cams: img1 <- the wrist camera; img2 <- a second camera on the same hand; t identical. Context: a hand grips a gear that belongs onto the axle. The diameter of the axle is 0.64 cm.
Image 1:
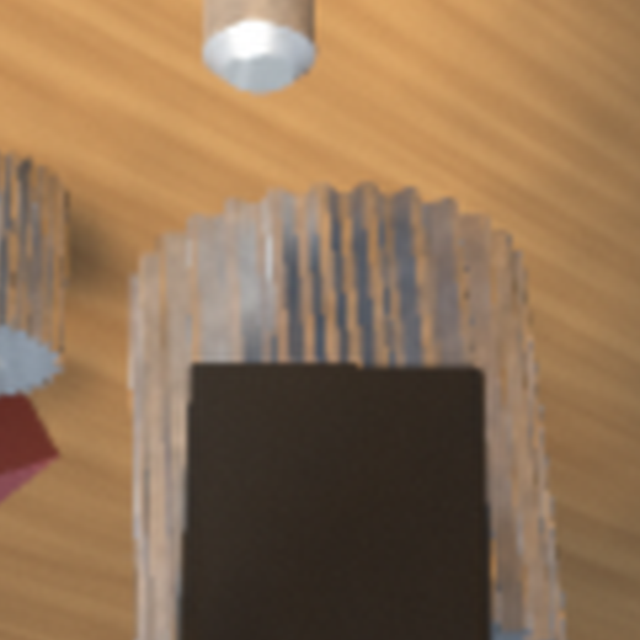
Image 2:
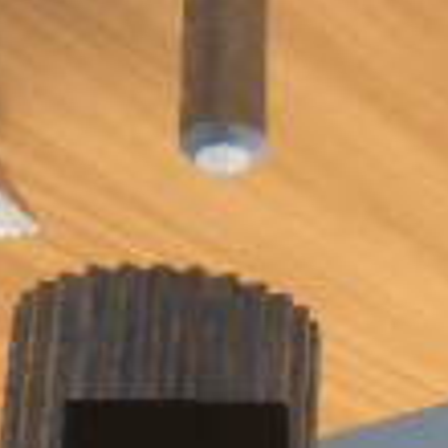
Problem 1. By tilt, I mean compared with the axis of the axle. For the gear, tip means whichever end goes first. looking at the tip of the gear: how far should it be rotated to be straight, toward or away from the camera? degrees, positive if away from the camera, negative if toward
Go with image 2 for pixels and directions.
+3°
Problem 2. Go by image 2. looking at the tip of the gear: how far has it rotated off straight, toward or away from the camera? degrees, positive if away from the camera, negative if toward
-3°
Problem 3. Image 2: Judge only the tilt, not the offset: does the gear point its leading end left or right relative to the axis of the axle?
right
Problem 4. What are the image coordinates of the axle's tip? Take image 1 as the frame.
(259, 73)
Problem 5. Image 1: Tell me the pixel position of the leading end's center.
(327, 288)
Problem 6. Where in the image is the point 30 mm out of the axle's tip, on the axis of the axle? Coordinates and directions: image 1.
(260, 577)
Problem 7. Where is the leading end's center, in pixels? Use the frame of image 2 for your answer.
(167, 326)
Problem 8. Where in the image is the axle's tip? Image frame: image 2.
(222, 159)
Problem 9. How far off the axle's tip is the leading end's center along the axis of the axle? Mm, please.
13.5 mm
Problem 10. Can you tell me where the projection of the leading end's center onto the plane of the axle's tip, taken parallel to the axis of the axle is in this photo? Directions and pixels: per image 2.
(172, 157)
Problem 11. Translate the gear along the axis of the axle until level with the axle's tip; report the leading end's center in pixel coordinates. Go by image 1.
(324, 74)
